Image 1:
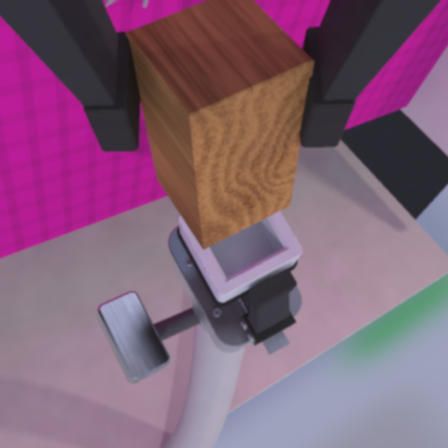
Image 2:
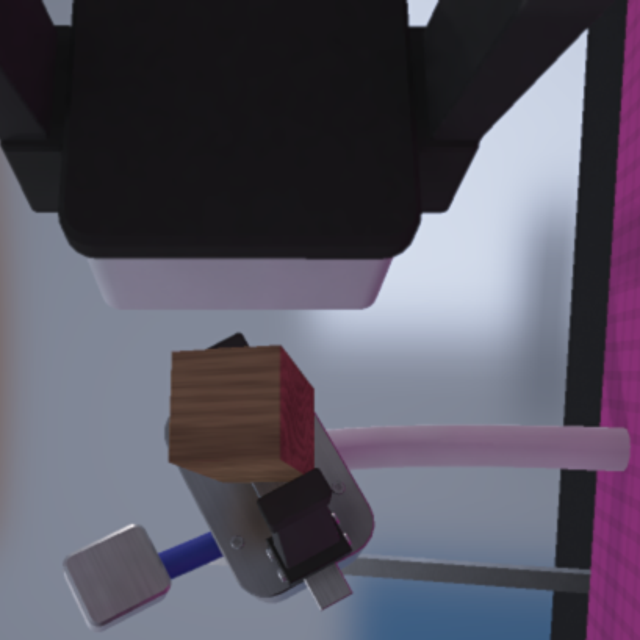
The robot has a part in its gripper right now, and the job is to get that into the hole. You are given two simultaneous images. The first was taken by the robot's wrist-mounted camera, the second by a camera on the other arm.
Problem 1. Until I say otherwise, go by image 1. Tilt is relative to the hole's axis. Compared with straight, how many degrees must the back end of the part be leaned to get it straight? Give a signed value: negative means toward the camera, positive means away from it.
-15°

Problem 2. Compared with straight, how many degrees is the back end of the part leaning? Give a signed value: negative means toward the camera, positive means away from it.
+15°

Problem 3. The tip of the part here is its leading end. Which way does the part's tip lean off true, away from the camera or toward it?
Toward

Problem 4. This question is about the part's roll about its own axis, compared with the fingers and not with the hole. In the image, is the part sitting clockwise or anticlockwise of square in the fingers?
anticlockwise

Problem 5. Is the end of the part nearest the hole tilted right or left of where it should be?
right

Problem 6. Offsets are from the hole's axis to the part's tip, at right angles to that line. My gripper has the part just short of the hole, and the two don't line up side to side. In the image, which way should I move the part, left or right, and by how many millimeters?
Right, 8.5 mm

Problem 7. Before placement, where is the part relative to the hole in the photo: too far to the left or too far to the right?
It's too far to the left.

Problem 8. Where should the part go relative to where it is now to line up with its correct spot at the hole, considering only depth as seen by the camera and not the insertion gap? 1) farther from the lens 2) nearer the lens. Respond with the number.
1
